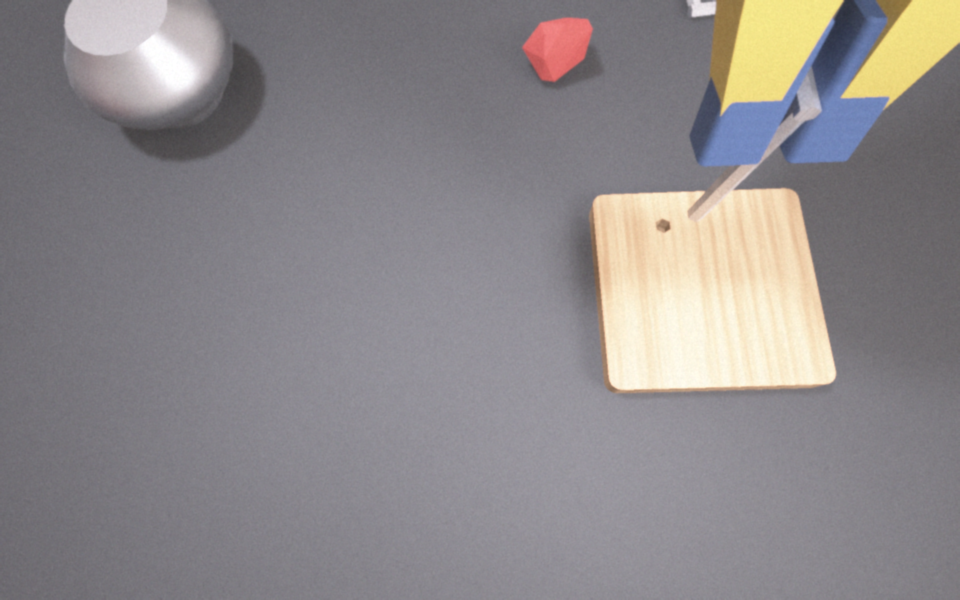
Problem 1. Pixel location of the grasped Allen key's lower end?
[694, 215]

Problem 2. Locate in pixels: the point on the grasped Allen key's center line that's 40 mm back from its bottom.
[798, 110]

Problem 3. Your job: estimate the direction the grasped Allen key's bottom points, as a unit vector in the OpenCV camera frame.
[-0.05, 0.28, 0.96]

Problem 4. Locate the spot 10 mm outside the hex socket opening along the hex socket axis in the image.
[674, 208]

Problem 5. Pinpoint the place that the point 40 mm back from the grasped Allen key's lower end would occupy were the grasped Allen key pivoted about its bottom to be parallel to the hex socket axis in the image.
[777, 107]

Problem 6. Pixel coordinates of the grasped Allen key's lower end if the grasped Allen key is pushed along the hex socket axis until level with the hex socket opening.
[675, 240]

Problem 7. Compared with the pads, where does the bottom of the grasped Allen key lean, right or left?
left

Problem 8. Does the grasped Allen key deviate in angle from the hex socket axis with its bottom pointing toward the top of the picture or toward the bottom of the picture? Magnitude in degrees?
up, 1°

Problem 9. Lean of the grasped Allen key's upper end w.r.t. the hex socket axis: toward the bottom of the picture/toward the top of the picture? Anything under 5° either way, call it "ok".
ok

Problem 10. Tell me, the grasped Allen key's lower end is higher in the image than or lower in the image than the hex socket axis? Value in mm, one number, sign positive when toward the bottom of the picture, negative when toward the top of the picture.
4.1

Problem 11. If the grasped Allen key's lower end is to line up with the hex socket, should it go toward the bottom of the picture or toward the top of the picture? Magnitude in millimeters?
up, 4.1 mm

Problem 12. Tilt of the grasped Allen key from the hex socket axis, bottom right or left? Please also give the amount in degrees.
left, 5°
